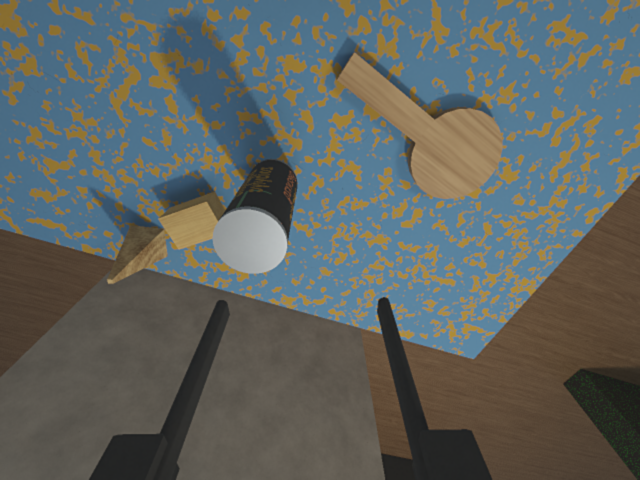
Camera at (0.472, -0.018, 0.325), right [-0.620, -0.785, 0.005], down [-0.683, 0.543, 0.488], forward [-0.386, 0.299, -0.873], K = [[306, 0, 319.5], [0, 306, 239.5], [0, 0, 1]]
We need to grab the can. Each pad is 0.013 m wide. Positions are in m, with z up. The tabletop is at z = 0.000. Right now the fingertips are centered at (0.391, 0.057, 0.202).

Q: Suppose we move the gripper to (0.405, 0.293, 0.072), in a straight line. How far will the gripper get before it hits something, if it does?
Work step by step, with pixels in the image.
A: Path of the gripper's tip: (303, 307) to (136, 322)
Height above the table: 0.202 m to 0.072 m
Nothing is in the way.
Answer: All the way

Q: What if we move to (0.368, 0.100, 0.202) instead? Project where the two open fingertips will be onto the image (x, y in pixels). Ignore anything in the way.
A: (206, 366) and (337, 364)

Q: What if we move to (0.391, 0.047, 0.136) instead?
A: (261, 238) and (372, 236)

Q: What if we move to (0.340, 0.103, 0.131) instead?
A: (257, 313) and (350, 312)

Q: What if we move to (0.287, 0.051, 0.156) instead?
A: (347, 344) and (447, 343)

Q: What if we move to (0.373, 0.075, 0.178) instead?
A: (240, 313) and (362, 311)

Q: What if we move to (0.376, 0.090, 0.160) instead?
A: (226, 304) and (338, 302)

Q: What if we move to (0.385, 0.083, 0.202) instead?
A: (204, 337) and (343, 335)

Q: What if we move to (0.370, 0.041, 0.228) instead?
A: (273, 358) and (441, 355)
